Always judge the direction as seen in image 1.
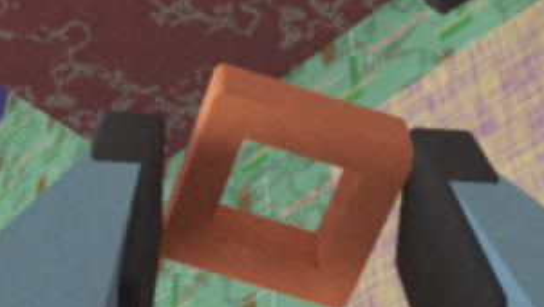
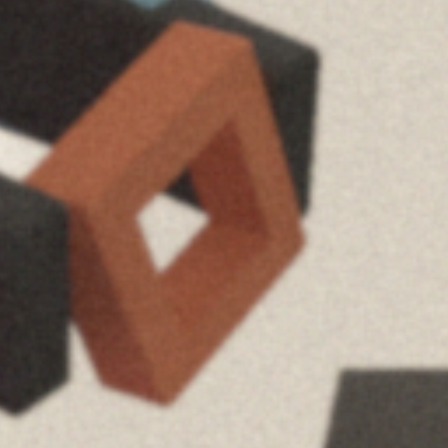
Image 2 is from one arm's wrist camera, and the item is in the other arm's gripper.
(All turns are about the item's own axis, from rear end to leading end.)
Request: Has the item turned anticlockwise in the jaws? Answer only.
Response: No
